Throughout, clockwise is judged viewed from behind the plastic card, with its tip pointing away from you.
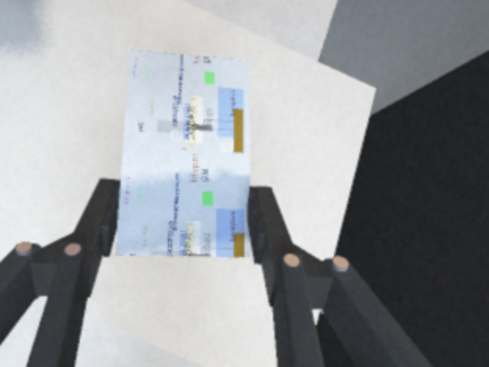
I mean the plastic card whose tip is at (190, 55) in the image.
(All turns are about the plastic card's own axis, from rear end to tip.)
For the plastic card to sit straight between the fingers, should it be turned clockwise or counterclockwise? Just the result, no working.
Counterclockwise

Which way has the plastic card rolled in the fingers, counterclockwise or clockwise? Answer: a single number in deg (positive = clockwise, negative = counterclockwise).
+8.4

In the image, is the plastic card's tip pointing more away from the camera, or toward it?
Away
